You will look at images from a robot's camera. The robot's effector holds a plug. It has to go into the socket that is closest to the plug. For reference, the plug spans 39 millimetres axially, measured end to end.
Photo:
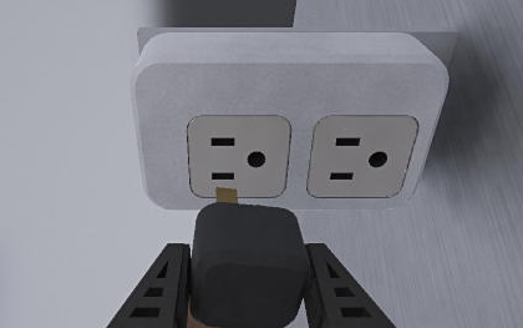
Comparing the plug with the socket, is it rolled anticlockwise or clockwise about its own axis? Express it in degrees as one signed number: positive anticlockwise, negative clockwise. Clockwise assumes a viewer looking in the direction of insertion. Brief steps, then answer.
Across its tip, its midline runs from [213, 205] to [264, 210]
Matched to the socket, that would run from [213, 208] to [265, 207]
So it's rolled about 8° clockwise
Final answer: -8
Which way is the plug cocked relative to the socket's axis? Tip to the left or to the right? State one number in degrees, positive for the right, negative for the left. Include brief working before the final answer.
Tip at [239, 208]
30 mm back along its center line: [246, 274]
If it were straight, that would be at [241, 274]
The difference has a component of 5.1 px to the right
At about 3.81 px/mm, that's 5.1 / 3.81 = 1.3 mm
Its back end leans asin(1.3 / 30) = 2° that way, so its tip points to the left
Final answer: -2
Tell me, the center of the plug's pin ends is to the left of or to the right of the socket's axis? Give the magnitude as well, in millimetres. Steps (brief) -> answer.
Tip at [239, 208], socket at [238, 159]
Gap along the axis ≈ 15.6 mm
Pushed straight in, it lands at [238, 181]
Its miss has a component of 1.1 px to the left
Scale that way ≈ 2.99 px/mm
Offset = 1.1 / 2.99 = 0.4 mm
Final answer: 0.4 mm left
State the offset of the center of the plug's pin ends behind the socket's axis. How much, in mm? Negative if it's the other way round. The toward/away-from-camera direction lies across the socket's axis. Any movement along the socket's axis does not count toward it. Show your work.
Tip at [239, 208], socket at [238, 159]
Gap along the axis ≈ 15.6 mm
Pushed straight in, it lands at [238, 181]
Its miss has a component of 21.8 px away from the viewer
Scale that way ≈ 2.59 px/mm
Offset = 21.8 / 2.59 = 8.4 mm
Final answer: 8.4
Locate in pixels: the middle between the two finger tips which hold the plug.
[245, 257]
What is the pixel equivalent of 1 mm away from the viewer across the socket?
2.7
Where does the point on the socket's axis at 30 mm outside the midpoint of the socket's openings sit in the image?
[240, 213]
